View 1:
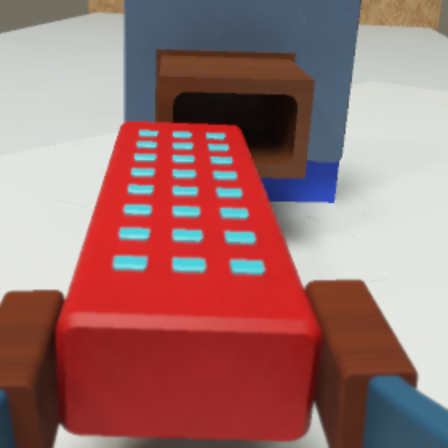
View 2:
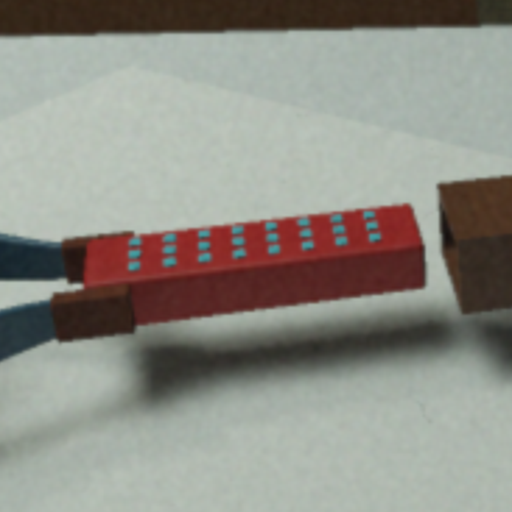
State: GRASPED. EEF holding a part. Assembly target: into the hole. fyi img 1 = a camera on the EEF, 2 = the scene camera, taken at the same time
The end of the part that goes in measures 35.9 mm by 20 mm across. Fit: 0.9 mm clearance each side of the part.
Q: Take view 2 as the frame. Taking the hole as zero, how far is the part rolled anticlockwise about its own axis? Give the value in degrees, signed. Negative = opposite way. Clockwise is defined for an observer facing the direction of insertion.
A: -0.8
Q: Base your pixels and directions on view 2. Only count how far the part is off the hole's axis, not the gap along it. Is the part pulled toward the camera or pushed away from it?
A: pushed
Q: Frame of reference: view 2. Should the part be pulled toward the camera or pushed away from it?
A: pulled
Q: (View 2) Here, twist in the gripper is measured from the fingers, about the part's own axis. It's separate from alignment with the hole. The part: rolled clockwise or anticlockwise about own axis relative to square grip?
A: clockwise
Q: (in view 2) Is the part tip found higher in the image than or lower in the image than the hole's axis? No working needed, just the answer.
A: higher
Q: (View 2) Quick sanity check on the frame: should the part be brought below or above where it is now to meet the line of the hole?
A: Below
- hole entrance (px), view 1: [234, 129]
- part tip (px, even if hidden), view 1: [179, 155]
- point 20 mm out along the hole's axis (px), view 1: [240, 145]
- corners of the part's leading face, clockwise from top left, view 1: [124, 124], [237, 129], [233, 185], [123, 181]
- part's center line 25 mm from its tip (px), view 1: [180, 180]
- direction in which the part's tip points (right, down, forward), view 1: [-0.01, -0.38, 0.92]
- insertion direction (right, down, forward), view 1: [-0.01, -0.38, 0.92]
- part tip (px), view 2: [419, 244]
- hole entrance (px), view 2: [449, 247]
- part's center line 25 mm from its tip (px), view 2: [352, 253]
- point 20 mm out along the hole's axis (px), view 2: [394, 254]
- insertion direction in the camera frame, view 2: [0.96, -0.12, 0.24]
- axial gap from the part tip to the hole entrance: 9 mm
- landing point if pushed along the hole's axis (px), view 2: [442, 242]
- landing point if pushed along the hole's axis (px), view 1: [179, 148]
